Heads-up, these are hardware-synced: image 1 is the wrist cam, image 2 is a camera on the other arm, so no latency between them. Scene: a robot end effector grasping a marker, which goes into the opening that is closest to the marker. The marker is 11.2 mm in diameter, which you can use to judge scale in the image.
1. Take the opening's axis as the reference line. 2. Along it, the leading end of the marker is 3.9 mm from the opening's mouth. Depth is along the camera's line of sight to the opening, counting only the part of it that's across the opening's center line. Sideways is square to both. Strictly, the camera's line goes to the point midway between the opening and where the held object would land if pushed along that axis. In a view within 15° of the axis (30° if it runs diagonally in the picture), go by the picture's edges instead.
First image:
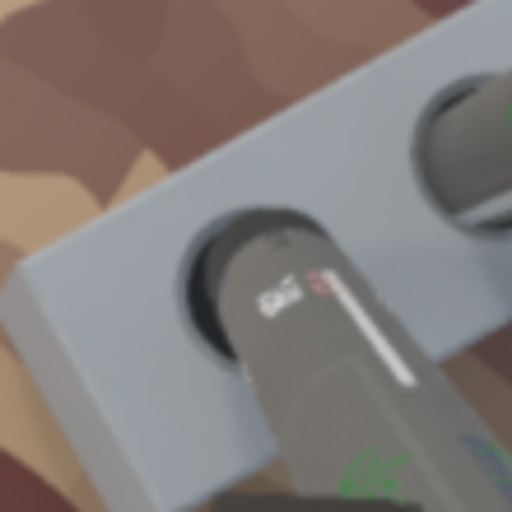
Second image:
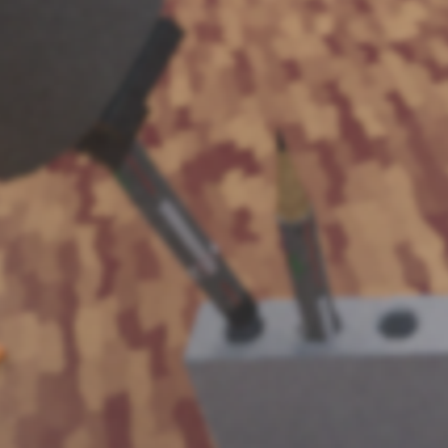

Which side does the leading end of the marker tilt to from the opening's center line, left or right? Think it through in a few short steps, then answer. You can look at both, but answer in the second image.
Leading end at x=244, y=315
50 mm back along its center line: x=164, y=212
If it were straight, that would be at x=207, y=176
The difference has a component of 49.4 px left
At about 3.65 px/mm, that's 49.4 / 3.65 = 13.5 mm
Its tail end leans asin(13.5 / 50) = 16° that way, so its leading end points right
Final answer: right

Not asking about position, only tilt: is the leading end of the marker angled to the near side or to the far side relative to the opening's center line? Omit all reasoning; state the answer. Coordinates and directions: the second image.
far side

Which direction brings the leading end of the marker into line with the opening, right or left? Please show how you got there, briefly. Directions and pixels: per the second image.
Leading end at x=244, y=315, opening at x=243, y=327
Gap along the axis ≈ 3.9 mm
Pushed straight in, it lands at x=247, y=325
Its miss has a component of 4.3 px right
Scale that way ≈ 3.24 px/mm
Offset = 4.3 / 3.24 = 1.3 mm
Final answer: left
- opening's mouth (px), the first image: x=261, y=292
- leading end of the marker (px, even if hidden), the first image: x=271, y=269
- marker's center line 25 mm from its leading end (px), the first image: x=316, y=342
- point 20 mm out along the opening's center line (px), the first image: x=307, y=268
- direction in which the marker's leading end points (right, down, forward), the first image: [0.00, -0.15, 0.99]
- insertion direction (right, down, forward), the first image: [-0.05, 0.16, 0.99]
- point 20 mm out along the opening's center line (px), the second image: x=229, y=276
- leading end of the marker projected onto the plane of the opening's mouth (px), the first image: x=263, y=274
